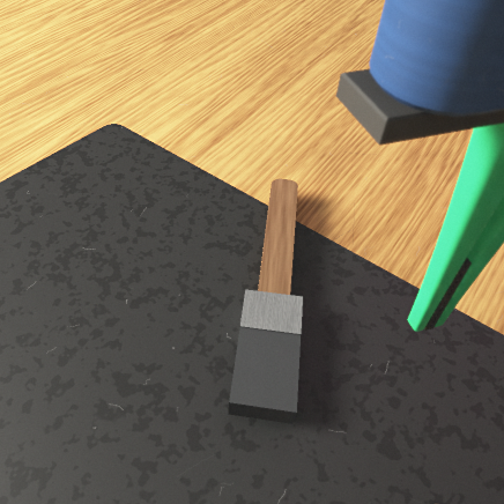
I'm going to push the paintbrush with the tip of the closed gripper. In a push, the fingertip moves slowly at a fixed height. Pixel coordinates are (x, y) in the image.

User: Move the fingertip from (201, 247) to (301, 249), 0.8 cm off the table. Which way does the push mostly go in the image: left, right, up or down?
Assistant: right

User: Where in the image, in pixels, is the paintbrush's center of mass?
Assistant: (273, 293)

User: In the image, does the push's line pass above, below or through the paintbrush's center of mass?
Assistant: Above it

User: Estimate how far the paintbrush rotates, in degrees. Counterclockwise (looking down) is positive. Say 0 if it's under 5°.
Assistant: -19
